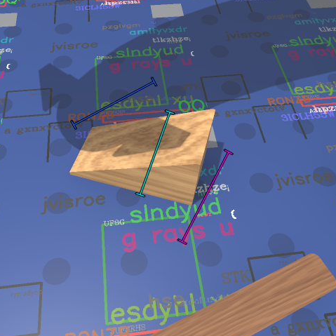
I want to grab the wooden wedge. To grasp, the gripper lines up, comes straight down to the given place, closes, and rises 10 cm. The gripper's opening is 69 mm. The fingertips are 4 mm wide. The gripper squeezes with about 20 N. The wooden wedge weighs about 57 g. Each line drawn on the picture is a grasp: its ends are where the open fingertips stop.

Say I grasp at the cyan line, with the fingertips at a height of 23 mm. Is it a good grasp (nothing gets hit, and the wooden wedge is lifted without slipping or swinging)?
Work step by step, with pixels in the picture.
Open fingertips: (140, 194) and (169, 112)
Way in: clear.
The fingers overlap it by 11 mm from their tips.
Width at the pads: 41 mm
Once gripped, the pads press on it head-on.
Weight: about 57 g
Center of mass: (156, 156), 2 mm horizontally from the middle of where it's gripped
The pads can hold that.
Answer: Yes
